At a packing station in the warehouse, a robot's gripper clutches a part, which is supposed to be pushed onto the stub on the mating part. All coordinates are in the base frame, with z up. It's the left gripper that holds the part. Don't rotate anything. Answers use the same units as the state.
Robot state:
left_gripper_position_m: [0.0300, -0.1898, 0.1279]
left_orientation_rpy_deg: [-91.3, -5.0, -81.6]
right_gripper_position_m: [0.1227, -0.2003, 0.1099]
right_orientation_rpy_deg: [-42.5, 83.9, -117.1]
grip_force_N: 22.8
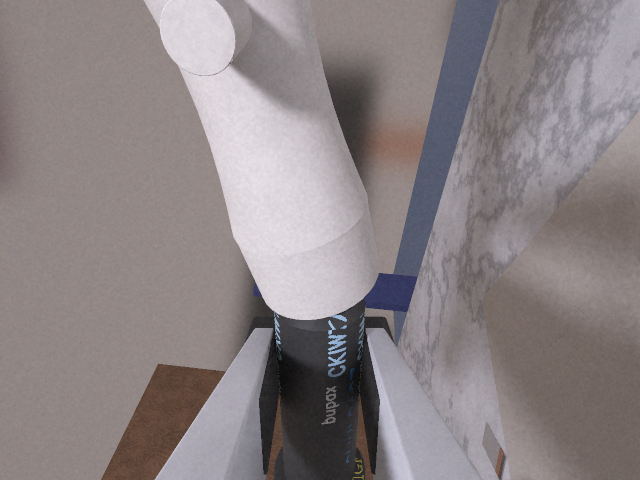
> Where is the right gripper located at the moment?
[0.1227, -0.2003, 0.1099]
